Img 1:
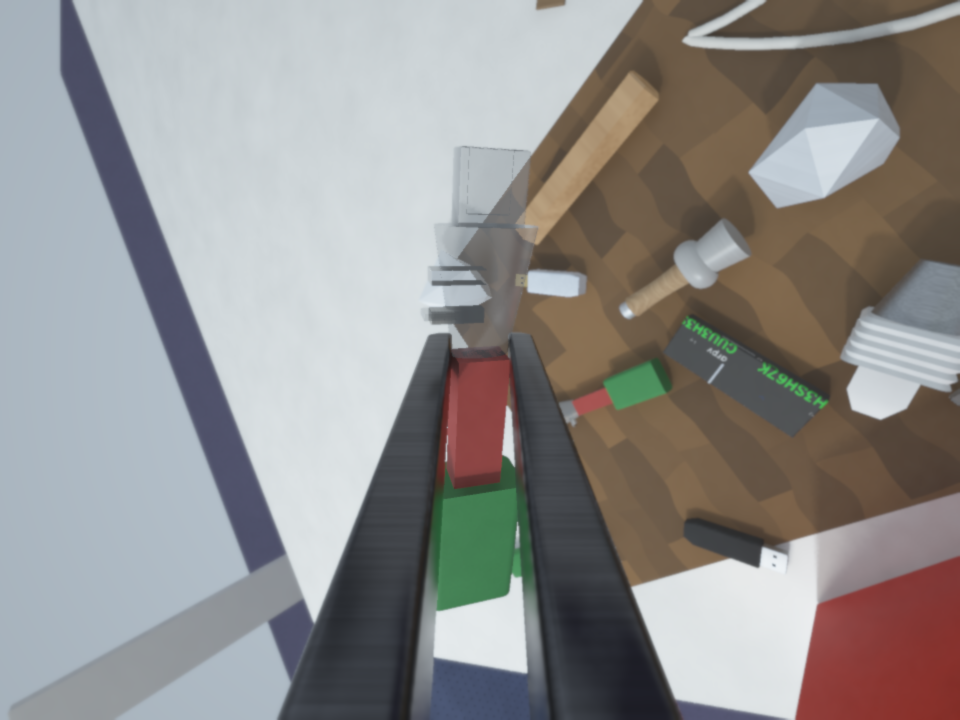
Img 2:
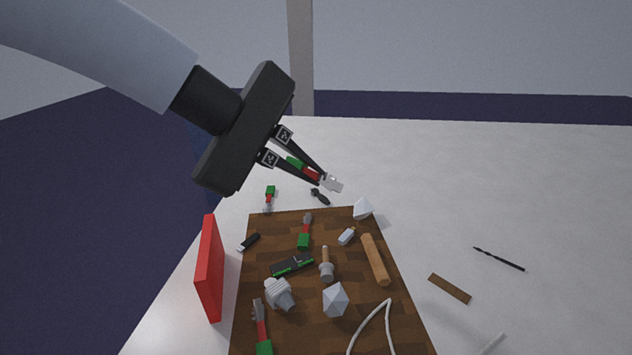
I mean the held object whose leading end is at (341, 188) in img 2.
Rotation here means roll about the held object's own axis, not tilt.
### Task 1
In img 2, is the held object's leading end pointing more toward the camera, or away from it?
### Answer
toward
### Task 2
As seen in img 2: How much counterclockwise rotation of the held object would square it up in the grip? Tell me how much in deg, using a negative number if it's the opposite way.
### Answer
-17
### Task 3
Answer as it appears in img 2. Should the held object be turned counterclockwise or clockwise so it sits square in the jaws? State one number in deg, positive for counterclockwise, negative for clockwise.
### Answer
-17
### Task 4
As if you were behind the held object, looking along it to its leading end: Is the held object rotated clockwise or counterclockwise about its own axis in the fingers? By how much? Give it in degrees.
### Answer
clockwise, 17°
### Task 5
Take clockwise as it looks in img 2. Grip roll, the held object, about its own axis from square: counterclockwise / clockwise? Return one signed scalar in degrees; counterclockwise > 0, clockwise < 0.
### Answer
17
